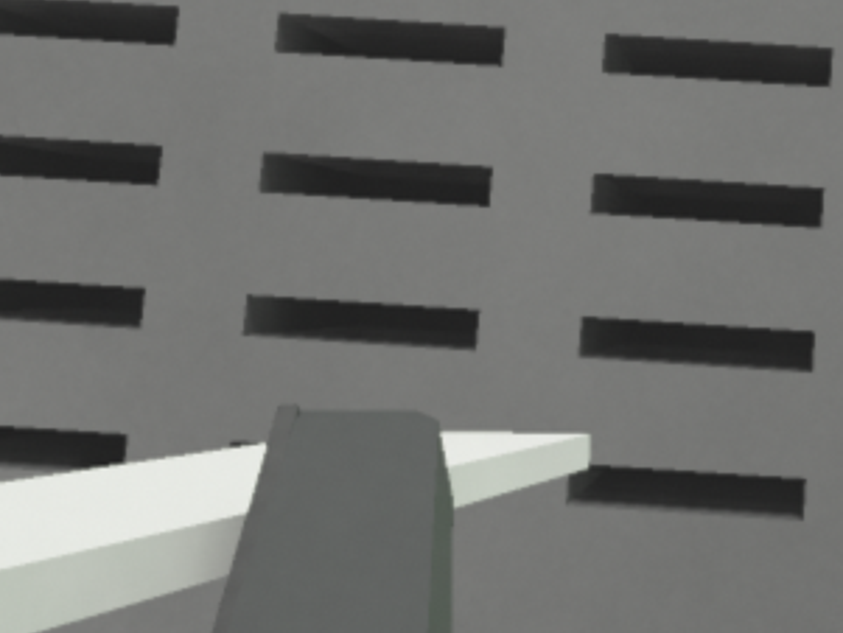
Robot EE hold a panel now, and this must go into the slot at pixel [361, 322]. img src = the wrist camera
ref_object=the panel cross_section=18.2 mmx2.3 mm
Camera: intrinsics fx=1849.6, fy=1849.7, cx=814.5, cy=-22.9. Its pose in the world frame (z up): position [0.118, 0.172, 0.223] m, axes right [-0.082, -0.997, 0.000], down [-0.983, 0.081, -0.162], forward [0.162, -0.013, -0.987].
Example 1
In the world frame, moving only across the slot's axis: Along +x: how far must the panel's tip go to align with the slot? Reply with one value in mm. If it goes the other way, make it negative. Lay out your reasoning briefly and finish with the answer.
Move right ≈ -12.1 mm, along [-0.08, -1.00, 0.00]
Move toward the bottom of the picture ≈ -8.6 mm, along [-1.00, 0.08, 0.00]
x: -12.1 × -0.08 + -8.6 × -1.0 = 9.6 mm
Final answer: 9.6

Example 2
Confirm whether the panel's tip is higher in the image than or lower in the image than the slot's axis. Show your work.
Tip at (466, 449), slot at (361, 322)
Gap along the axis ≈ 17.5 mm
Pushed straight in, it lands at (506, 430)
Its miss has a component of 107.5 px toward the bottom of the picture
Scale that way ≈ 12.52 px/mm
Offset = 107.5 / 12.52 = 8.6 mm
Final answer: Lower

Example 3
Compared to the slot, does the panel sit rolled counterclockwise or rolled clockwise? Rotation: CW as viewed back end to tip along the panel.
Counterclockwise

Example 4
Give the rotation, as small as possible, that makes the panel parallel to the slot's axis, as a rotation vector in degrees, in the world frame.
[8, -2, 0]

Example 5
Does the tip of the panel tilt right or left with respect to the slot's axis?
Right

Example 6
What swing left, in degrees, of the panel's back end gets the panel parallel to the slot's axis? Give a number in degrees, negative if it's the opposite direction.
-8

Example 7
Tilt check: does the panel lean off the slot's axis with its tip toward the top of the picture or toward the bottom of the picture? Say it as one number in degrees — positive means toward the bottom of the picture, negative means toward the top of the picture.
1

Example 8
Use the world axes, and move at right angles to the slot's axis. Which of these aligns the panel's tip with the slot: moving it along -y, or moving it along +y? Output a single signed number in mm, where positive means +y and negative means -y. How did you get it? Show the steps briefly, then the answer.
Move right ≈ -12.1 mm, along [-0.08, -1.00, 0.00]
Move toward the bottom of the picture ≈ -8.6 mm, along [-1.00, 0.08, 0.00]
y: -12.1 × -1.0 + -8.6 × 0.08 = 11.4 mm
Final answer: 11.4

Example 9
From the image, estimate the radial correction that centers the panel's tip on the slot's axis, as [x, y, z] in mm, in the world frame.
[9.5, 11.4, 0.0]
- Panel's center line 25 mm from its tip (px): (330, 477)
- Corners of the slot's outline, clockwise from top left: (246, 294), (479, 309), (476, 351), (242, 336)
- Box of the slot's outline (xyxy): [242, 294, 479, 351]
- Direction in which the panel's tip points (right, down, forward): [0.14, 0.18, 0.97]
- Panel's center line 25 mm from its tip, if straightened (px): (387, 487)
